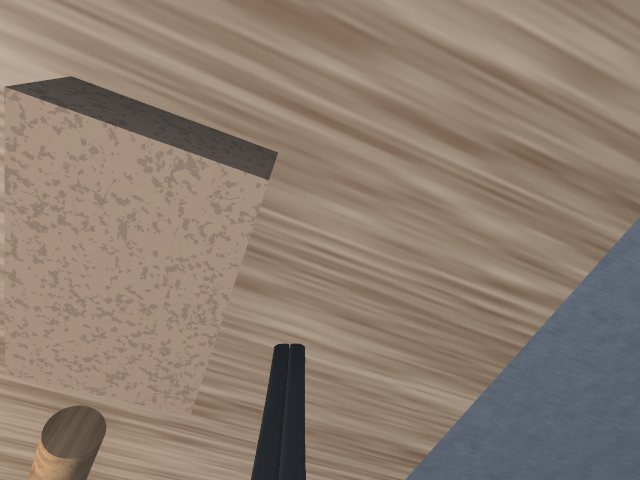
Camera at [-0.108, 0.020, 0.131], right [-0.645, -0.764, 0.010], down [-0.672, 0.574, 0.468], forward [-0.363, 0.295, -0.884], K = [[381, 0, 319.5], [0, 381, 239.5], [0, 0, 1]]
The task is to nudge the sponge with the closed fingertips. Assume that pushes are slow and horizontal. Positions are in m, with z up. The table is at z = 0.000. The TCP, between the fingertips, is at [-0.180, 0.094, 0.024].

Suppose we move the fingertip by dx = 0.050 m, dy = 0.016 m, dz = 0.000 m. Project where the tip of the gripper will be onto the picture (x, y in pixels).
[155, 290]

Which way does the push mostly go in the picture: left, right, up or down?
left

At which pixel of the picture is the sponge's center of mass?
[137, 266]

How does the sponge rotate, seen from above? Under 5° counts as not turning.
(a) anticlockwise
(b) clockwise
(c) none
c

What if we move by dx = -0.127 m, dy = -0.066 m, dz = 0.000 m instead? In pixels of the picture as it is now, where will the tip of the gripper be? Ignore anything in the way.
[594, 440]

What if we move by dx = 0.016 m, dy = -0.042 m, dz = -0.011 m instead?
[348, 243]
